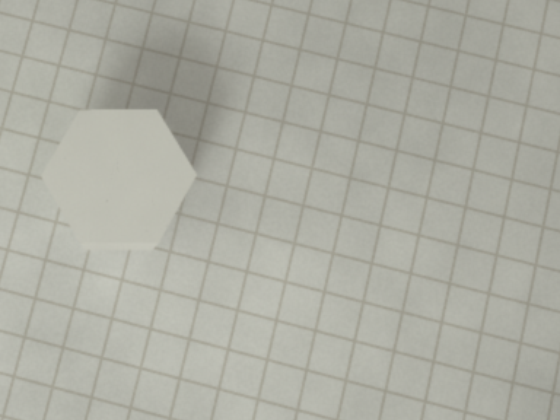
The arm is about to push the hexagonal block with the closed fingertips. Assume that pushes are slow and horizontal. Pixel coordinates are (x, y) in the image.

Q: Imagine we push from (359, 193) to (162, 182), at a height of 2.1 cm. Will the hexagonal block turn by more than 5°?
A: No
